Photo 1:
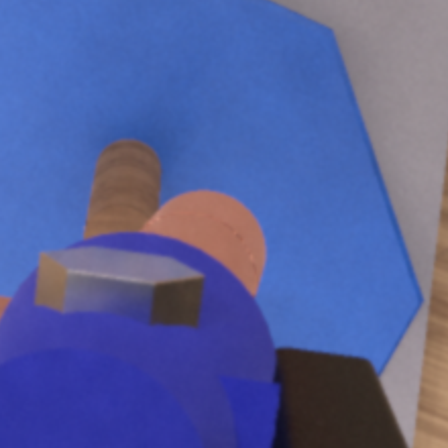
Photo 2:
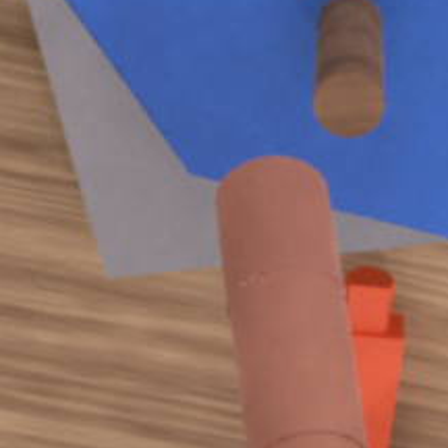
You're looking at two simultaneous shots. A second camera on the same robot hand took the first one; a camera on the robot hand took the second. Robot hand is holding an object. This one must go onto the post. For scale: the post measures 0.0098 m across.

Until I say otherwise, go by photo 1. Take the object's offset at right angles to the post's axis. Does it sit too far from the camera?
No.

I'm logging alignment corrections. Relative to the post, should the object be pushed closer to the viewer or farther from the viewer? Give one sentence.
It should be pushed farther from the viewer.

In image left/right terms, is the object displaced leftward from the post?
No

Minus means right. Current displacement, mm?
-10.7 mm

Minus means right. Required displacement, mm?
10.7 mm

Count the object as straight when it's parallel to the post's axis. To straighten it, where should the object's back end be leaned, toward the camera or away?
It should be leaned away from the camera.

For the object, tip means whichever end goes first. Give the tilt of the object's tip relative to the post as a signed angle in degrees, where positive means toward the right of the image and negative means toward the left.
+6°

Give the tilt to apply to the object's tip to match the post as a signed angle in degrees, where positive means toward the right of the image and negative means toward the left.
-6°
